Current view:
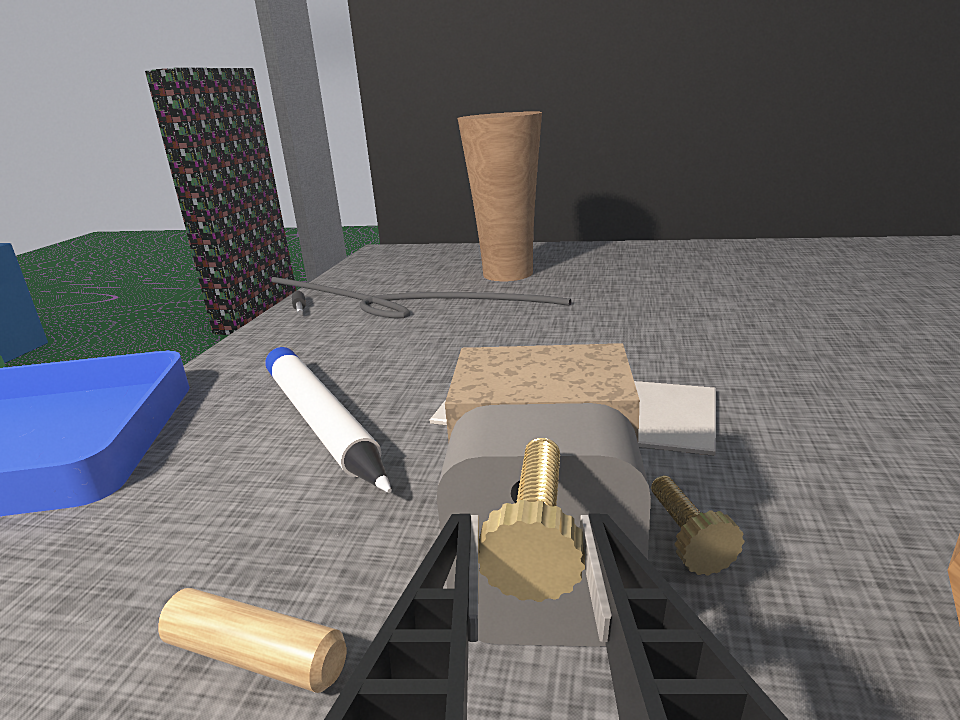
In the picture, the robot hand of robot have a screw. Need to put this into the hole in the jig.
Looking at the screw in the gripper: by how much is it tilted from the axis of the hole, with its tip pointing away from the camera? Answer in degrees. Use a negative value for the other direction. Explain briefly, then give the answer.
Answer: If it were straight, the screw would be seen about 32° from end-on
It's seen about 36° from end-on
Its back end leans 36 - 32 = 4° further from the camera, so its tip points nearer to the camera
Final answer: -4

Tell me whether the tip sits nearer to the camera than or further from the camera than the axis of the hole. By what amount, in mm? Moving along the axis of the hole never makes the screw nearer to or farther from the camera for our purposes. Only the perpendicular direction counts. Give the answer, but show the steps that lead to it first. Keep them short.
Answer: Tip at (542, 451), hole at (529, 493)
Gap along the axis ≈ 2.6 mm
Pushed straight in, it lands at (542, 445)
Its miss has a component of 48.9 px nearer to the camera
Scale that way ≈ 3.66 px/mm
Offset = 48.9 / 3.66 = 13.4 mm
Final answer: 13.4 mm nearer

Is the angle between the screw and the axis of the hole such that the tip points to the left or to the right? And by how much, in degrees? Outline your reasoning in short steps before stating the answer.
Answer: Tip at (542, 451)
30 mm back along its center line: (531, 550)
If it were straight, that would be at (542, 542)
The difference has a component of 11.2 px to the left
At about 5.6 px/mm, that's 11.2 / 5.6 = 2.0 mm
Its back end leans asin(2.0 / 30) = 4° that way, so its tip points to the right
Final answer: 4° right

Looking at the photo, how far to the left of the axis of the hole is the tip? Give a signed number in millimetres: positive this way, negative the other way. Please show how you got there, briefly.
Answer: Tip at (542, 451), hole at (529, 493)
Gap along the axis ≈ 2.6 mm
Pushed straight in, it lands at (542, 445)
Its miss has a component of 12.6 px to the right
Scale that way ≈ 4.36 px/mm
Offset = 12.6 / 4.36 = 2.9 mm
Final answer: -2.9
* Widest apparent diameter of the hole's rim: 37 px
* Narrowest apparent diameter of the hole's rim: 30 px
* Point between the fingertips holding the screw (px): (529, 525)
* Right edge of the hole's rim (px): (547, 494)
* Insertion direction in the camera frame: [0.09, -0.41, 0.91]
